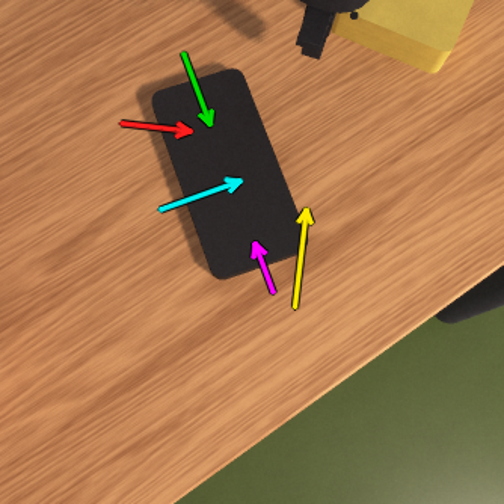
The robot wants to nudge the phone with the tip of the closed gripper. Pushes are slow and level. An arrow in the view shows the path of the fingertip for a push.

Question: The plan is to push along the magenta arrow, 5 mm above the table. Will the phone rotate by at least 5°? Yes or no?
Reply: No
